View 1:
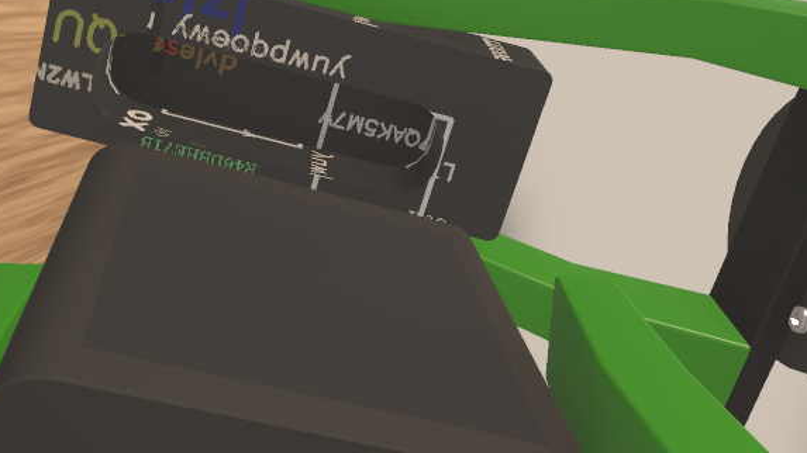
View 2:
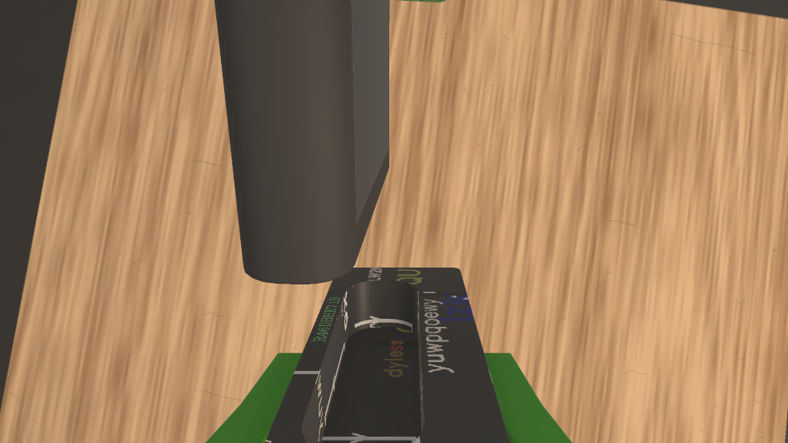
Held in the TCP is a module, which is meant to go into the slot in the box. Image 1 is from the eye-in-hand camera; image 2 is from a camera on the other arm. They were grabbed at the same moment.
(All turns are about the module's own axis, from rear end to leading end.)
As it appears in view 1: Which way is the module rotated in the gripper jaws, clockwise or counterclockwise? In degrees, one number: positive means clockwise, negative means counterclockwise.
16.6

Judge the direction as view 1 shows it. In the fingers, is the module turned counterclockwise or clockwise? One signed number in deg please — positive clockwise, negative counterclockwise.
16.6

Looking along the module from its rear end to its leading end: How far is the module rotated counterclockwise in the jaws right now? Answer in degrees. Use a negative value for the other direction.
-16.6
